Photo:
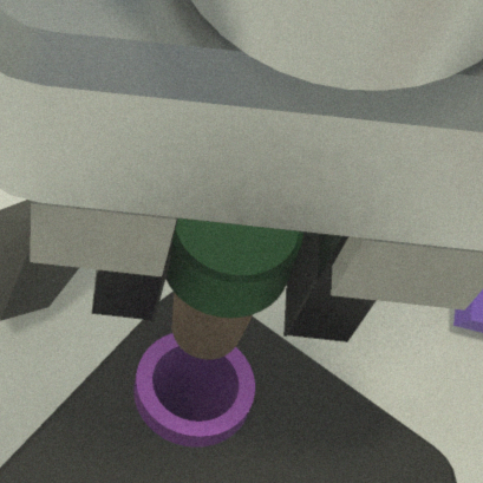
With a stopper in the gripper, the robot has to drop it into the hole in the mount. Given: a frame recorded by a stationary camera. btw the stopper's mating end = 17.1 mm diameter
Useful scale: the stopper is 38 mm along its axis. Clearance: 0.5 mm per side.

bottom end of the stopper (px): x=206, y=329
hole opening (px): x=195, y=382
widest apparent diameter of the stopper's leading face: 69 px
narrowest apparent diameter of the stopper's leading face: 59 px
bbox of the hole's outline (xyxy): [152, 344, 238, 421]
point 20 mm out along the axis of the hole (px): x=209, y=335
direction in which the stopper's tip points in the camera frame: [-0.03, 0.49, 0.87]
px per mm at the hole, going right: 4.9
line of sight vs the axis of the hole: 28°
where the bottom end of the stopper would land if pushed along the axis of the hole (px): x=198, y=357
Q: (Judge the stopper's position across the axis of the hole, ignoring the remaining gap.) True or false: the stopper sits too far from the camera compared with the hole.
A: True
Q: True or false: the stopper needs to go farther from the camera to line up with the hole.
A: False
